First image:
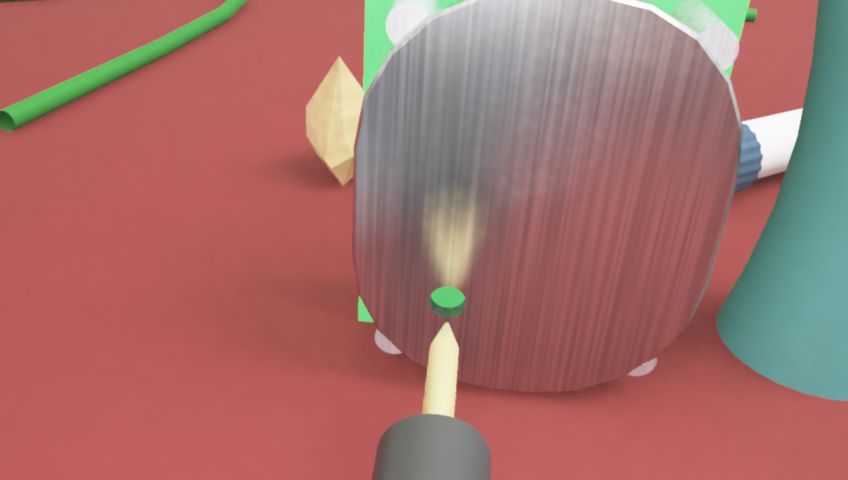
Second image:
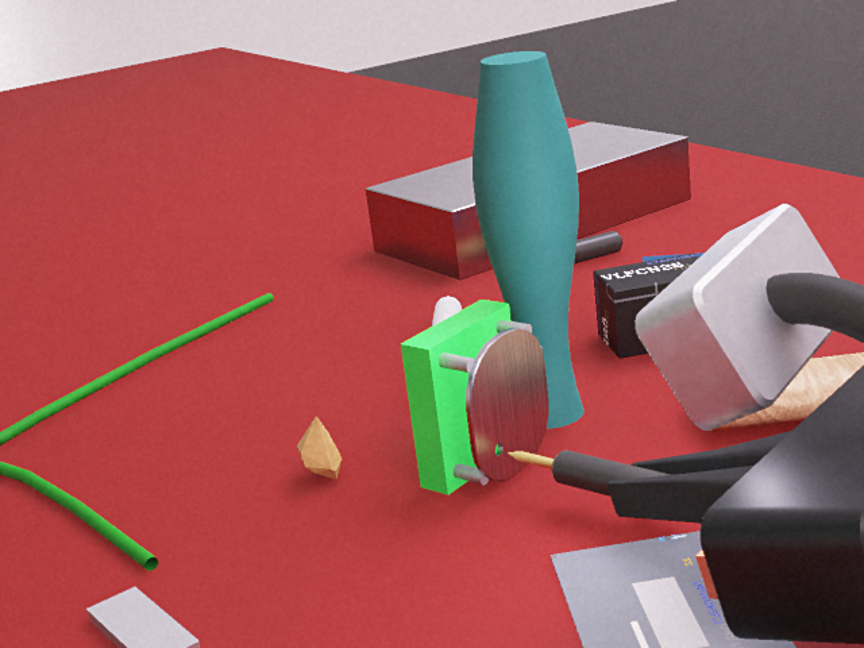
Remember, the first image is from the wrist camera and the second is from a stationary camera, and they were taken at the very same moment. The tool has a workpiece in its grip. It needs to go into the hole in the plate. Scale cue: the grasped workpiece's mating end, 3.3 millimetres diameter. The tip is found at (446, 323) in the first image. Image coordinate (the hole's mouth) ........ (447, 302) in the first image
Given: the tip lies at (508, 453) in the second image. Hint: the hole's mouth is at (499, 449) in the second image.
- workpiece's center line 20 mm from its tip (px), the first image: (435, 441)
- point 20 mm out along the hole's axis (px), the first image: (438, 411)
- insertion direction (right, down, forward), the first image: [0.07, -0.50, 0.87]
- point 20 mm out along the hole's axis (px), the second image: (547, 461)
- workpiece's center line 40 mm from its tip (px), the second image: (608, 478)
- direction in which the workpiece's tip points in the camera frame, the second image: [-0.76, -0.14, 0.63]
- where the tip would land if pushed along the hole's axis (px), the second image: (499, 451)
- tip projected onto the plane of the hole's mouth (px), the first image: (448, 306)
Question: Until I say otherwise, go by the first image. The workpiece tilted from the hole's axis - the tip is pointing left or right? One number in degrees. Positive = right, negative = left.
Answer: +1
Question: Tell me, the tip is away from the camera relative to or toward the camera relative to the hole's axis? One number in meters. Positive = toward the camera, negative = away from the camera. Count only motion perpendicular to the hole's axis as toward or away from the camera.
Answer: -0.0006
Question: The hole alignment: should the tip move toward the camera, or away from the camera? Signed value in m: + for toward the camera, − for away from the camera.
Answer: +0.0006
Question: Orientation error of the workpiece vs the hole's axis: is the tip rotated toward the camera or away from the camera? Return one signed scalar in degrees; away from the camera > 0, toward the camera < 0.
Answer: 0
